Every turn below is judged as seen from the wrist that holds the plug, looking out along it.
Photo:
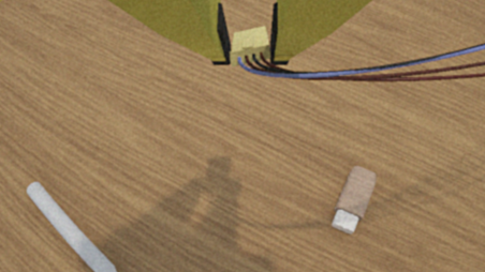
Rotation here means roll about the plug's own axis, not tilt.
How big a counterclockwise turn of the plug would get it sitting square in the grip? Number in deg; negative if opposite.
-12.8

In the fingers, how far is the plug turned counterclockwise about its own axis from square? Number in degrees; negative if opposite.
12.8
